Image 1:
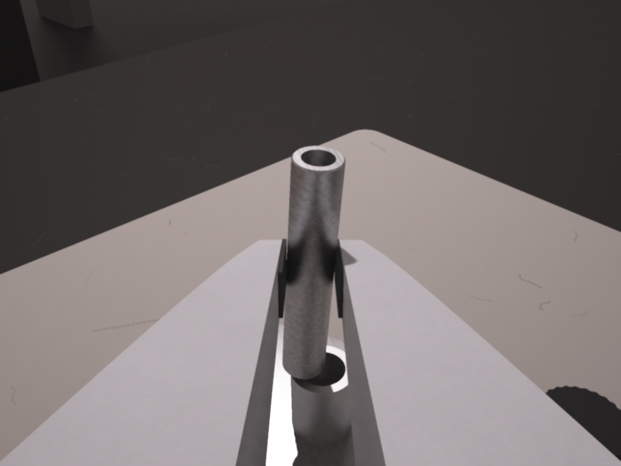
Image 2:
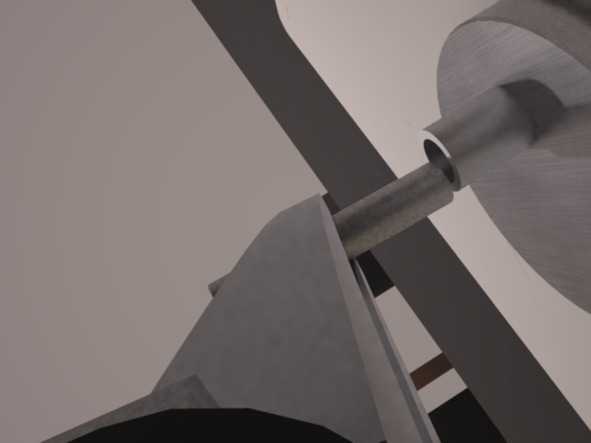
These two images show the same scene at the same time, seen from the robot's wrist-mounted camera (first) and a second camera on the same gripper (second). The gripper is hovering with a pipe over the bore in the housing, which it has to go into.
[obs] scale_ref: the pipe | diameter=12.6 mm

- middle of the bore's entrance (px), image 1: (322, 368)
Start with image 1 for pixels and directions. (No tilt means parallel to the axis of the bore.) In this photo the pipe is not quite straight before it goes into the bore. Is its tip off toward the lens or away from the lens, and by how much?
Away from the lens, 2°
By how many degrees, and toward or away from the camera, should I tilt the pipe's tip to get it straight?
2 degrees, toward the camera.
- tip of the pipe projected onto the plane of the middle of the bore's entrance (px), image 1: (303, 367)
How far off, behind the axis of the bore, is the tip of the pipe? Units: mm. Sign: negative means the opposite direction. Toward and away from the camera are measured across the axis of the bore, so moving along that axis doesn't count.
0.3
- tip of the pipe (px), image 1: (303, 362)
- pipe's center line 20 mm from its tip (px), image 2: (377, 217)
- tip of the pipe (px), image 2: (439, 182)
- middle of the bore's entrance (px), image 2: (438, 161)
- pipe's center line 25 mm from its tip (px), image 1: (308, 298)
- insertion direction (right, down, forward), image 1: [0.00, 0.83, 0.56]
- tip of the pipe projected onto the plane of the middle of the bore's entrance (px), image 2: (445, 178)
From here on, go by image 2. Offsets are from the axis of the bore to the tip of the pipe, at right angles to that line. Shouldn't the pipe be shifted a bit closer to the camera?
Yes
